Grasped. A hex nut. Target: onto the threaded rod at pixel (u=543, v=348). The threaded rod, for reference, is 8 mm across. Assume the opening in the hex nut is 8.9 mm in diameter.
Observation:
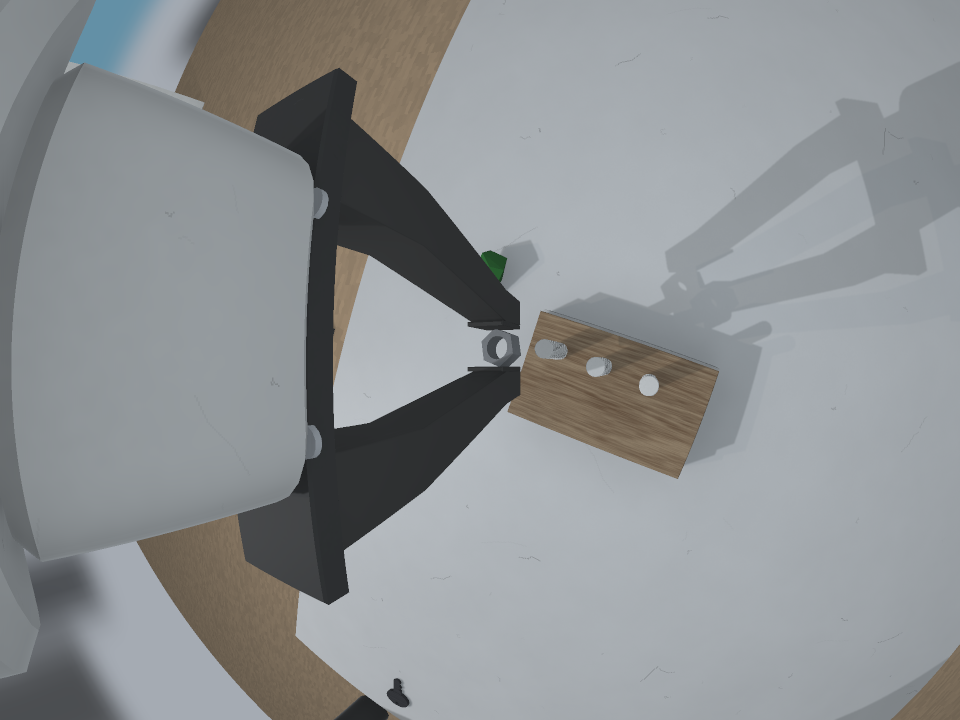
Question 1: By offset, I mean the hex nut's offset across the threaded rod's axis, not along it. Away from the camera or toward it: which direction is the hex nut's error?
Away from the camera.

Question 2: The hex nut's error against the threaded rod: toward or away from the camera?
Away

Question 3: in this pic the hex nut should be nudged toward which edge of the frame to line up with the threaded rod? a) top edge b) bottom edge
a

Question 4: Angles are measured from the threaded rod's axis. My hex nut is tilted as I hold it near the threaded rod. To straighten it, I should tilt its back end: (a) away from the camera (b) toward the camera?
b

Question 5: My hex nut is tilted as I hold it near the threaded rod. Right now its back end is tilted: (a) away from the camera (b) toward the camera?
a

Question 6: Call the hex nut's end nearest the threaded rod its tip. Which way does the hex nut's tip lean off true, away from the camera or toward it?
Toward
